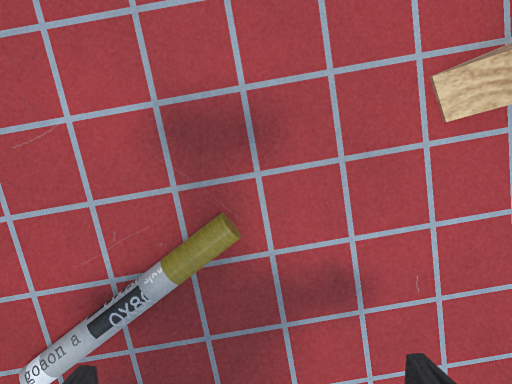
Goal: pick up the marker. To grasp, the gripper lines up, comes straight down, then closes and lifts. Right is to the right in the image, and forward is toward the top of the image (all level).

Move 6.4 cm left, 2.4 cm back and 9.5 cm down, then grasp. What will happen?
It's held firmly, and lifts cleanly.

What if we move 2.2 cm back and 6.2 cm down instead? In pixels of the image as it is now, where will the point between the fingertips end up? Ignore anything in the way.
(250, 329)

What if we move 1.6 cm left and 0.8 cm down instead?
(201, 361)

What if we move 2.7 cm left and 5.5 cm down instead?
(186, 294)
